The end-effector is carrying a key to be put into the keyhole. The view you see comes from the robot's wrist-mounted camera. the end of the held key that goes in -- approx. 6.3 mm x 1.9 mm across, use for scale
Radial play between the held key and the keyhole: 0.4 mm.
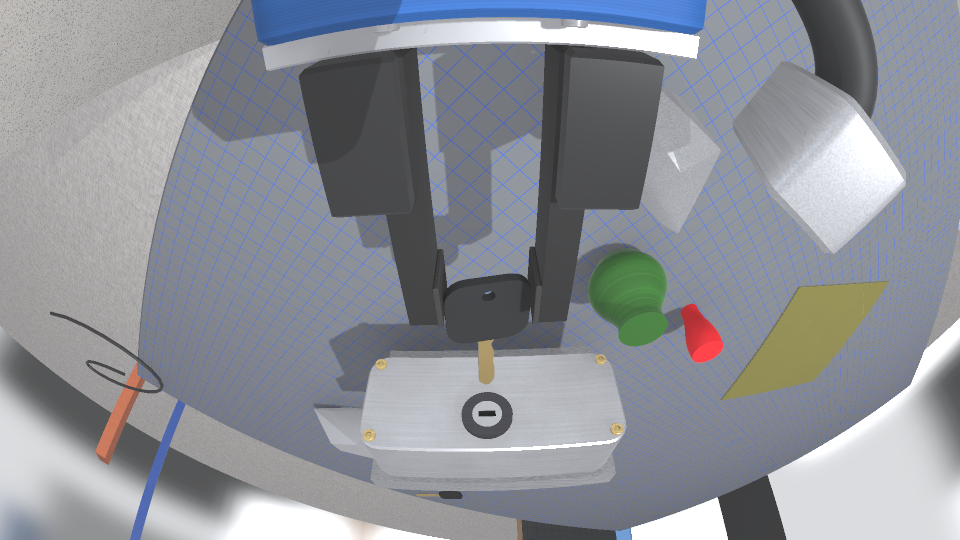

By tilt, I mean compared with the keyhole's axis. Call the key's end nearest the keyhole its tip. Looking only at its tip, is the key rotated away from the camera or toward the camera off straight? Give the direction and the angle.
Away from the camera, 2°
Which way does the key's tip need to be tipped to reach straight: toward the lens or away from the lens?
Toward the lens, by 2°.
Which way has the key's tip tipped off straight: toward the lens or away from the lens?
Away from the lens, by 2°.
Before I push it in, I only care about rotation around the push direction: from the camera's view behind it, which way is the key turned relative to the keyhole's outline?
Counterclockwise
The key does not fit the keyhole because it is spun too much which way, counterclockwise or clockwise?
counterclockwise
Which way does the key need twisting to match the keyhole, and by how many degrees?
Clockwise, 11°
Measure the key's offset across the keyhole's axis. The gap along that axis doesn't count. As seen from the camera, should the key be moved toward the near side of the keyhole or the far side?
near
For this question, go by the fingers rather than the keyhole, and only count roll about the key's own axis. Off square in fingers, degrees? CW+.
-11°
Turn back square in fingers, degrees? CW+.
+11°
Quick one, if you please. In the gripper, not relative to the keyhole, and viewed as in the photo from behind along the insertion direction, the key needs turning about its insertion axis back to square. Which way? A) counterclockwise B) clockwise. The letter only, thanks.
B
